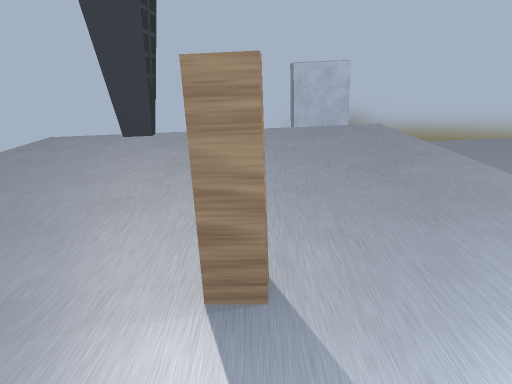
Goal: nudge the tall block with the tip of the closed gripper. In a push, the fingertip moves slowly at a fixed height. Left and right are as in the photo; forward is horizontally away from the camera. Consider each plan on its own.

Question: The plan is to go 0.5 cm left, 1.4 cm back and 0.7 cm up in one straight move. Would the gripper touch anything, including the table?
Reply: No.

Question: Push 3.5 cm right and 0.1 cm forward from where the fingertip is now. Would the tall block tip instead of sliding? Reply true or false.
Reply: true

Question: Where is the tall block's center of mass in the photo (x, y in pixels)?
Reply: (231, 184)

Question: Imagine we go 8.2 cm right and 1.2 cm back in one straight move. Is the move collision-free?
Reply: No.
